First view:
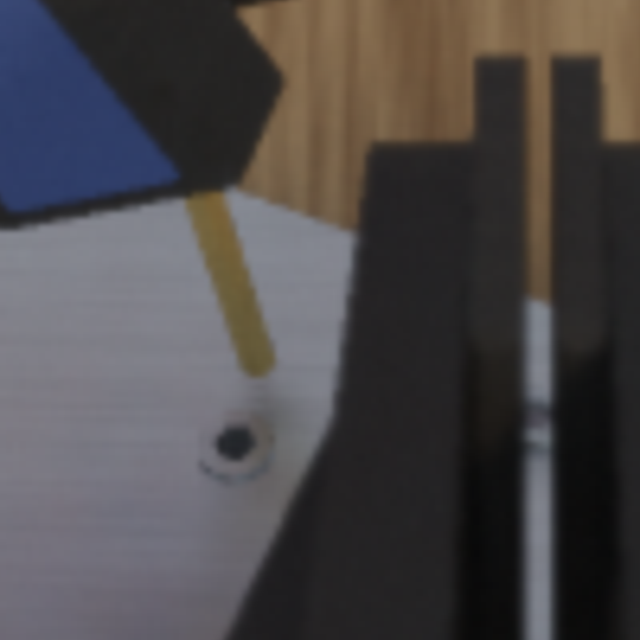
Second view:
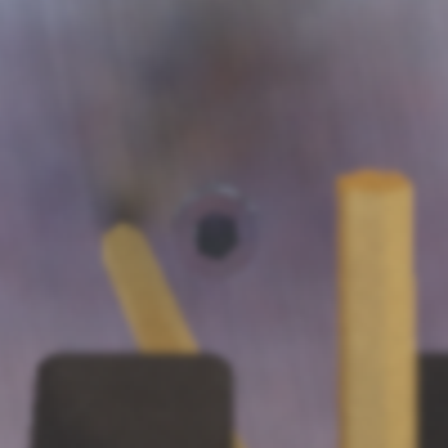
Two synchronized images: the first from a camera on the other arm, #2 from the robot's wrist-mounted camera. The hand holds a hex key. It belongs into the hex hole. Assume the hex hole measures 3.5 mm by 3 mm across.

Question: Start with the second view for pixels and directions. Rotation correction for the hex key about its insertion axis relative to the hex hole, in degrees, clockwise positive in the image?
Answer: -11
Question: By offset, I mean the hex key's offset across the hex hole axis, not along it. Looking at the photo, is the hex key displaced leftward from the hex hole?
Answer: Yes
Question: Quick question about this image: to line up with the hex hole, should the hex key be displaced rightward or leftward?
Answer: It should be displaced rightward.
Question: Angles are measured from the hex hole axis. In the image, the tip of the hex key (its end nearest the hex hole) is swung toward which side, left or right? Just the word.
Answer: left
